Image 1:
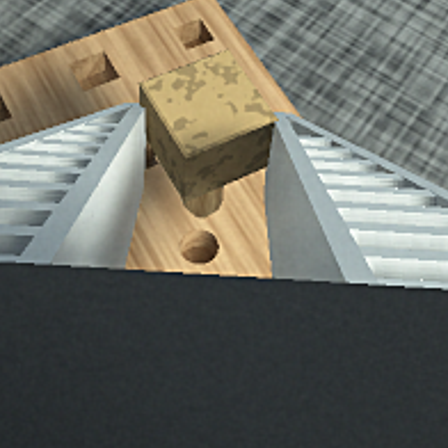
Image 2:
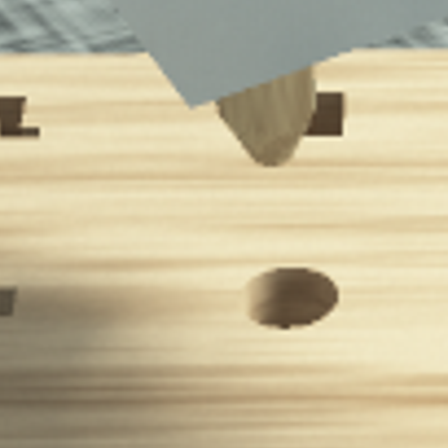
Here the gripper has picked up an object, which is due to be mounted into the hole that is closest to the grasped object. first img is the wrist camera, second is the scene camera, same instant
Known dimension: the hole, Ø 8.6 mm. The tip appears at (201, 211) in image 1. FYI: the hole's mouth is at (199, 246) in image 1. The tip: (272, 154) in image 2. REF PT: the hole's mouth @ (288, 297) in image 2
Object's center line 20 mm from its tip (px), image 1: (204, 155)
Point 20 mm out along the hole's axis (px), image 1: (202, 197)
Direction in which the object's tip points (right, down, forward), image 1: [-0.06, 0.60, 0.80]
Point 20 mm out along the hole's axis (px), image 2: (267, 99)
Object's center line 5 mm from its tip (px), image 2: (266, 102)
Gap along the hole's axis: 14.6 mm
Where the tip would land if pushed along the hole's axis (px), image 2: (288, 297)
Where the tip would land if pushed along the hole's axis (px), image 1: (199, 246)
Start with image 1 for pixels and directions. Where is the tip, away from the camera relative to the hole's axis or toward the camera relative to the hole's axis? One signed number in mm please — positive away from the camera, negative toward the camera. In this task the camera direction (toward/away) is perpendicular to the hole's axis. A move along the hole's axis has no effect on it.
0.1
